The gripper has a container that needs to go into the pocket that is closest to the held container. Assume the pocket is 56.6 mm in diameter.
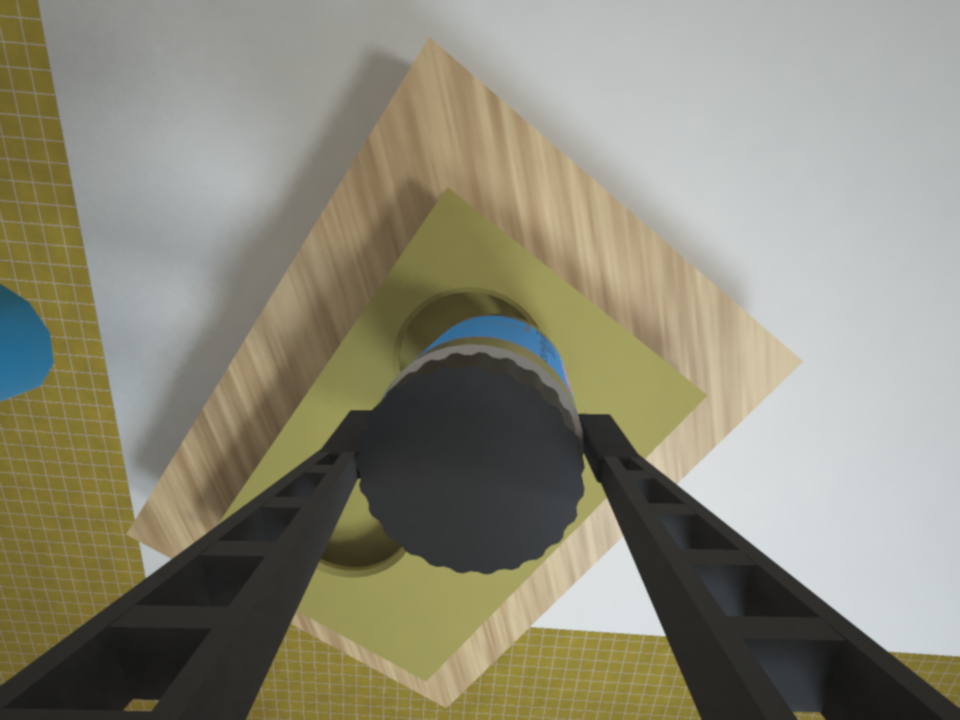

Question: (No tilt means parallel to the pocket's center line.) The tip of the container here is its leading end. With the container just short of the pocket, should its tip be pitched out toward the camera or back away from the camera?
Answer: Out toward the camera
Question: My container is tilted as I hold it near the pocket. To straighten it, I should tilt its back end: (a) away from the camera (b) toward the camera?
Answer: a
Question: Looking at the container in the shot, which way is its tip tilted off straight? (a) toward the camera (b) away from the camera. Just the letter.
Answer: b
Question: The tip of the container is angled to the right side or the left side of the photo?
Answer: It is angled to the right side.
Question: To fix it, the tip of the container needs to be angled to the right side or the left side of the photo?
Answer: It needs to be angled to the left side.
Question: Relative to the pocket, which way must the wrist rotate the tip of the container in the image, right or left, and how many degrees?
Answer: Left, 7 degrees
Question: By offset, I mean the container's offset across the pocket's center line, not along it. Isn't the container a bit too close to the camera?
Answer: No
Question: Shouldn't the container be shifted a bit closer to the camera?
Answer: Yes
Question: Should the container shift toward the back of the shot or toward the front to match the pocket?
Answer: Toward the front
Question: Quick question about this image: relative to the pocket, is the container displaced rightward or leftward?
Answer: It's displaced rightward.
